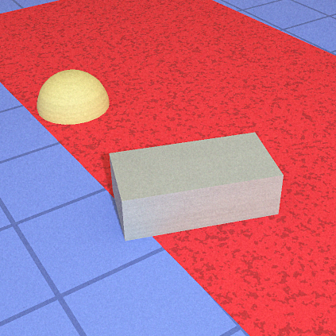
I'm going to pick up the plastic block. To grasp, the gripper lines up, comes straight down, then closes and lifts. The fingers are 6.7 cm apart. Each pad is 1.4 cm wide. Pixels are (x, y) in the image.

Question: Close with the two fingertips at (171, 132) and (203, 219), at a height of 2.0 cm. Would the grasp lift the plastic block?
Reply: Yes
